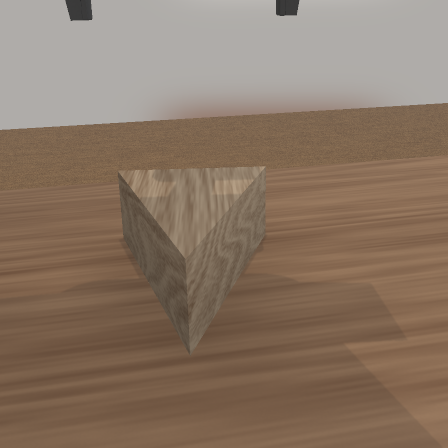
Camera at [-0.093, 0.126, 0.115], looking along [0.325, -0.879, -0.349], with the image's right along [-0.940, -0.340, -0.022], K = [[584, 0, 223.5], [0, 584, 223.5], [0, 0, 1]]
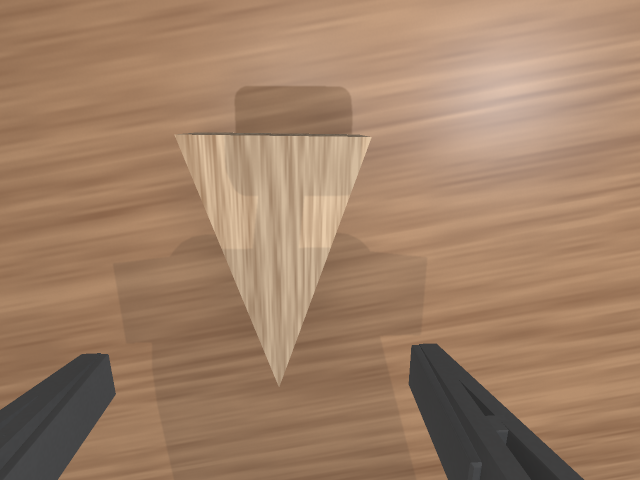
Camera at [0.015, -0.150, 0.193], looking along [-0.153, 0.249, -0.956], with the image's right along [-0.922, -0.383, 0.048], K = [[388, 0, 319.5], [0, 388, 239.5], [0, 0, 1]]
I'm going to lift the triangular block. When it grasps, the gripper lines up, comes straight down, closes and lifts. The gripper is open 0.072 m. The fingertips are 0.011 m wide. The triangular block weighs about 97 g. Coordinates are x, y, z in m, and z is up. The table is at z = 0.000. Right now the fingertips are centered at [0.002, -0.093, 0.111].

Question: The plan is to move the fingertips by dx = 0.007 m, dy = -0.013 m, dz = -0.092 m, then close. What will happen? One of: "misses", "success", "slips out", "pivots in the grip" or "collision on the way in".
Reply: success
